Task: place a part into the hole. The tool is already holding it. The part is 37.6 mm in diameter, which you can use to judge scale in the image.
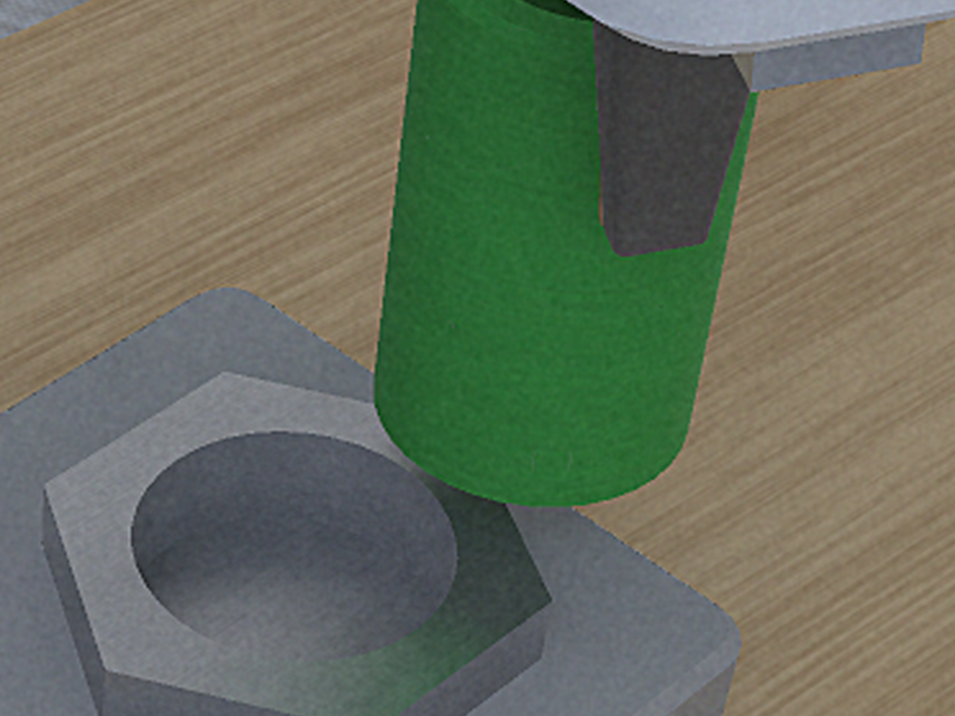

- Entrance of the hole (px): [294, 541]
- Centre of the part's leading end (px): [530, 399]
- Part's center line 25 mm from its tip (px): [557, 234]
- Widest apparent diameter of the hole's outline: 327 px
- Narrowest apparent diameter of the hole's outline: 227 px
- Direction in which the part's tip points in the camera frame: [-0.01, 0.73, 0.68]
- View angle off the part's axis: 49.7°

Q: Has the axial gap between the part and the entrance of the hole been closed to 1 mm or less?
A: No
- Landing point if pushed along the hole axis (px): [517, 473]

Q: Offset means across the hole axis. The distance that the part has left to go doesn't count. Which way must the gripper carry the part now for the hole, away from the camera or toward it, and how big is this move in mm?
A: Toward the camera, 17 mm.

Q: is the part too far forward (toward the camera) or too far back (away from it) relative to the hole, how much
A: too far back, 17 mm
